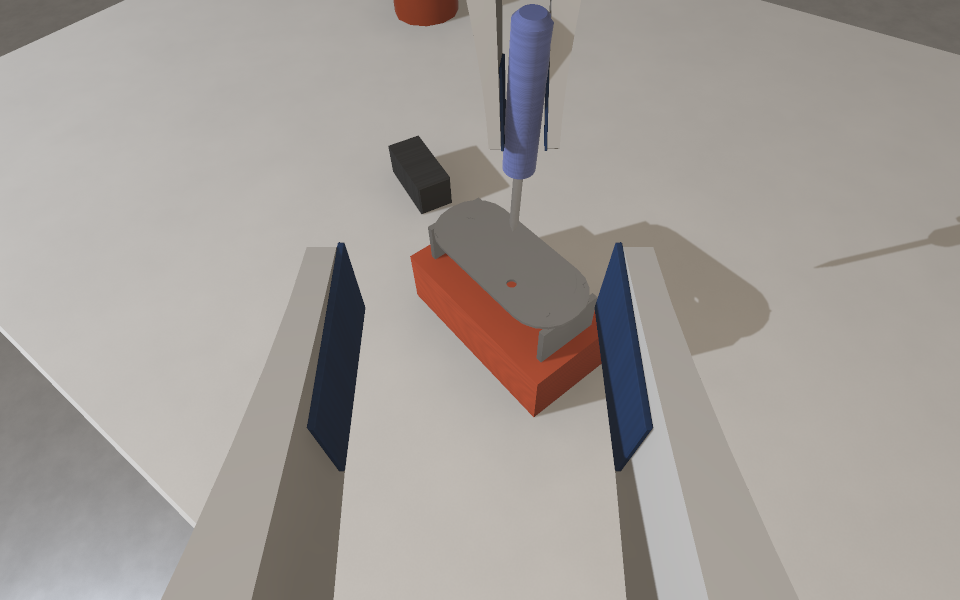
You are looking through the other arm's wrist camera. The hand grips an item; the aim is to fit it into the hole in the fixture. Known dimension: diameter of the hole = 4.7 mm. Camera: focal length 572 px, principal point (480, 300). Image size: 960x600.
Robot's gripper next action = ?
Swing the item's back end 2 degrees left and 4 degrees farther from the camera, pivoting on its bottom. Then guide it straight in.
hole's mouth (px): (511, 283)
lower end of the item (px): (513, 231)
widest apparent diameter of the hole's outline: 11 px
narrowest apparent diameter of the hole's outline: 8 px
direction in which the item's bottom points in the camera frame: [-0.01, 0.54, 0.84]
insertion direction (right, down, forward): [0.03, 0.60, 0.80]
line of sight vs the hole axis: 38 degrees
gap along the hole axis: 32.8 mm
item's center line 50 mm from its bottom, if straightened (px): (516, 125)
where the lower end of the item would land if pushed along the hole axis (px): (511, 283)
